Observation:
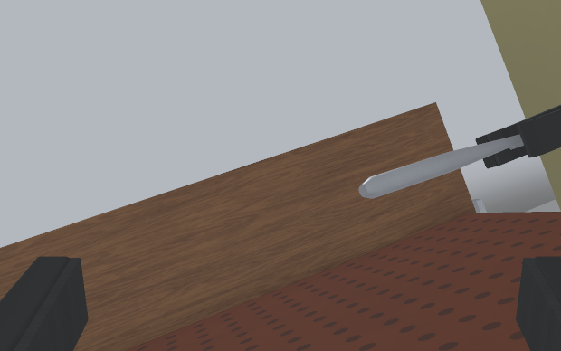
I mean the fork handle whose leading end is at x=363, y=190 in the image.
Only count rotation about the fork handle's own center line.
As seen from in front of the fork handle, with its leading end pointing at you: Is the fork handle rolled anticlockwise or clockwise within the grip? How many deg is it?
17° anticlockwise
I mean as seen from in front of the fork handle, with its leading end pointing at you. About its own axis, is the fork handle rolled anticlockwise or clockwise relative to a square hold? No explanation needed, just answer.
anticlockwise
